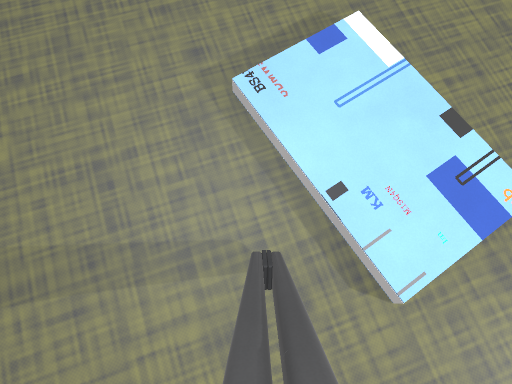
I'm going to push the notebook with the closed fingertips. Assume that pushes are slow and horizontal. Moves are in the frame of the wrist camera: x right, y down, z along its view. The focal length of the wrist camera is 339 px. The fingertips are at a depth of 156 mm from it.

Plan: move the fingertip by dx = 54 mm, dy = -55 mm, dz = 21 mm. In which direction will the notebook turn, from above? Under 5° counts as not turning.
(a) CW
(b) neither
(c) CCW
b
